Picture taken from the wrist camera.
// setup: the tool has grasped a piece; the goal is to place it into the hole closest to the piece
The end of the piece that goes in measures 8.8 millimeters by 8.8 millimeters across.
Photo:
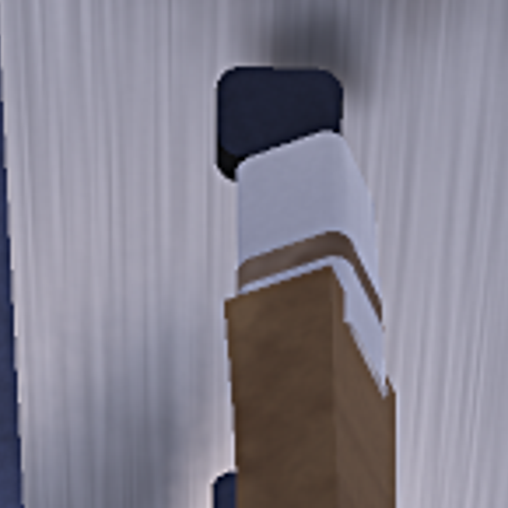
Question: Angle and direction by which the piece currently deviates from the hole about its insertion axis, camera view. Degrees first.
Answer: 24.0° counterclockwise

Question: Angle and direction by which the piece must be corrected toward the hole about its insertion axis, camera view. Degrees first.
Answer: 24.0° clockwise

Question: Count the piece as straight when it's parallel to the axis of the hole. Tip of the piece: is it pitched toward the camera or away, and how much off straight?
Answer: Toward, 8.1°

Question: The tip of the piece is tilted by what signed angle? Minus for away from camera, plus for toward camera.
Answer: +8.1°

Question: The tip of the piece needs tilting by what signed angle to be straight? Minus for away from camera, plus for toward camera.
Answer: -8.1°

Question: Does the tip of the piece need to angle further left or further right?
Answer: Further right

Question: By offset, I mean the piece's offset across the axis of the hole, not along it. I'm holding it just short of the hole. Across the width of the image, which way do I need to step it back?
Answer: To the left.
